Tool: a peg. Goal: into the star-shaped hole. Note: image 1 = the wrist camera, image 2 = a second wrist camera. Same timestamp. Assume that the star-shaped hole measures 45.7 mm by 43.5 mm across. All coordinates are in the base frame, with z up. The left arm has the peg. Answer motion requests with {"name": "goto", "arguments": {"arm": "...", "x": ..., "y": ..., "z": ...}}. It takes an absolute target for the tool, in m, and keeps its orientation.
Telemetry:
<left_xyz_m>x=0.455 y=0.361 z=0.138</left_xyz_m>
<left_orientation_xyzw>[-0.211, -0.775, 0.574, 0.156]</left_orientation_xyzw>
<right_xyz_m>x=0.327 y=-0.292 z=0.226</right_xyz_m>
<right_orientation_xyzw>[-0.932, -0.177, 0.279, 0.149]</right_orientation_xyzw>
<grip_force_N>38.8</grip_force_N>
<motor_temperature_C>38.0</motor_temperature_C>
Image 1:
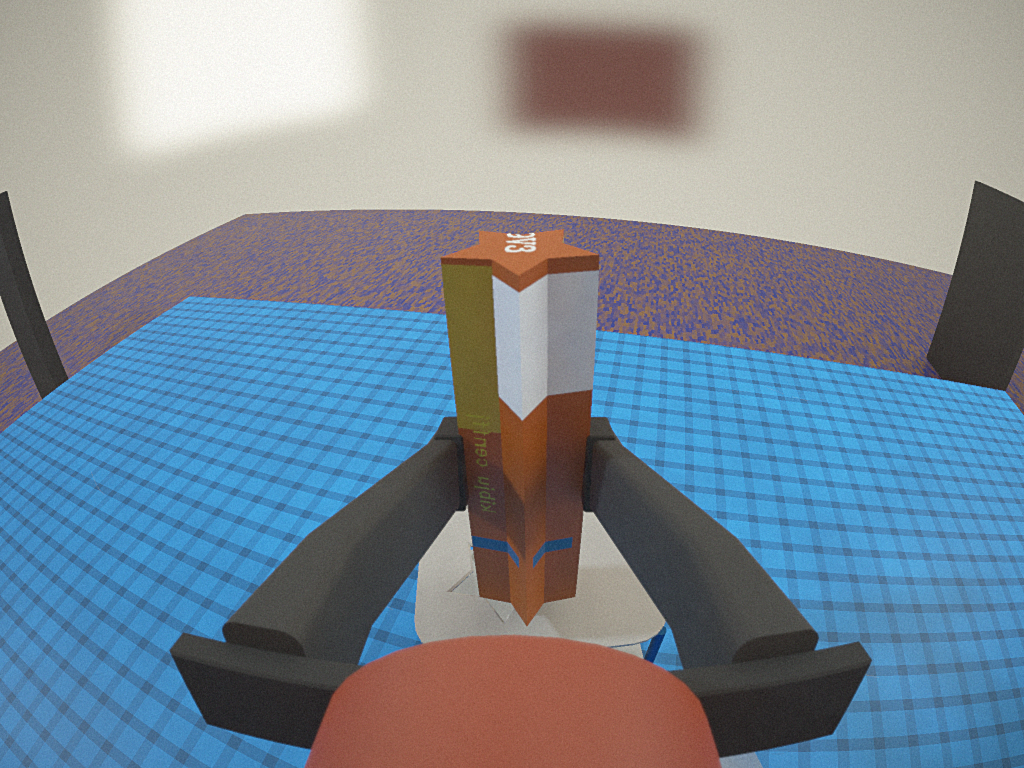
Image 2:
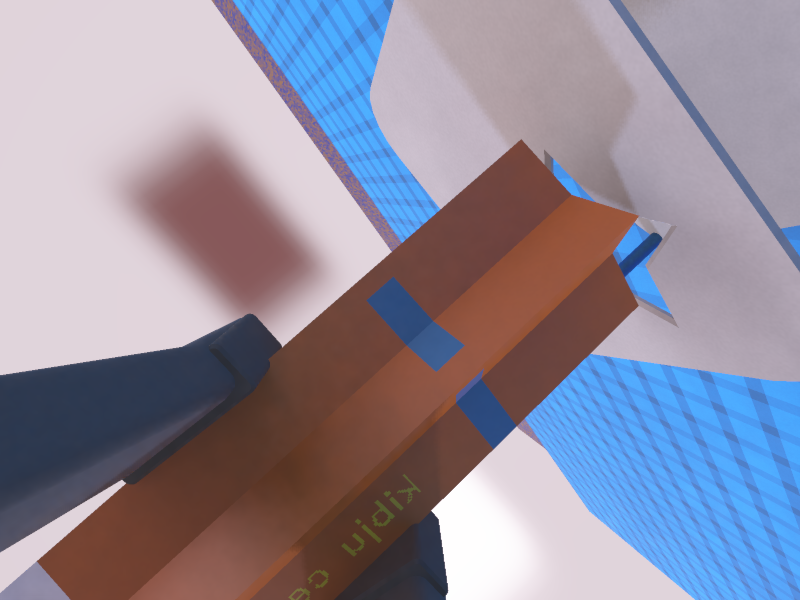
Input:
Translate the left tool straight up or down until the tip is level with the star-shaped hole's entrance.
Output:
{"name": "goto", "arguments": {"arm": "left", "x": 0.455, "y": 0.361, "z": 0.127}}

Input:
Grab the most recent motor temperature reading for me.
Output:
38.0 C
